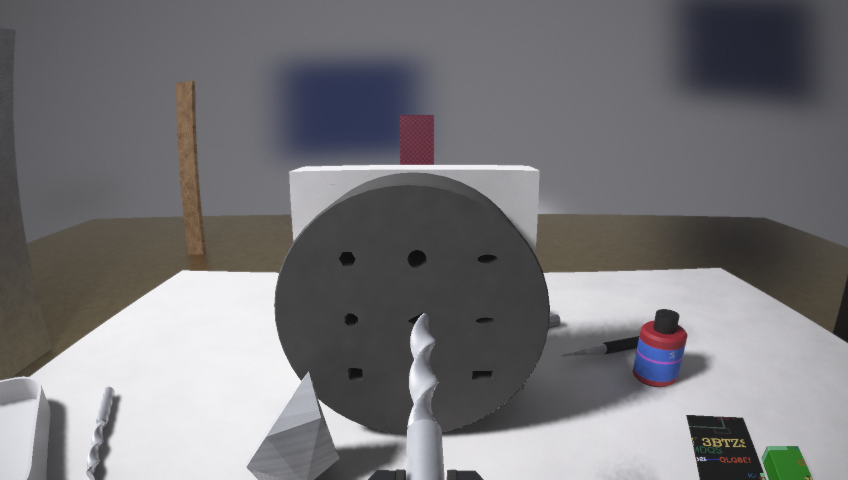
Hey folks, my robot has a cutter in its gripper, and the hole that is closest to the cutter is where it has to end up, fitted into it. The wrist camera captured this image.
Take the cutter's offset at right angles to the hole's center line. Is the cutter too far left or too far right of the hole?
right
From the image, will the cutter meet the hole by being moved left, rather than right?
Yes
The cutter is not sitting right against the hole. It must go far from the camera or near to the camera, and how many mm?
Near to the camera, by 2.3 mm.
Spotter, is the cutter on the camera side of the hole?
No
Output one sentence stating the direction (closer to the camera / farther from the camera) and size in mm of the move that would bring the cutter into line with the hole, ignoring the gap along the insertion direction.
Move it 2.3 mm closer to the camera.
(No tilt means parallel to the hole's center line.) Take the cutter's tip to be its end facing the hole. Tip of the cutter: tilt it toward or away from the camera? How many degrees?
Away, 5°
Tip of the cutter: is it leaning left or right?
Left.
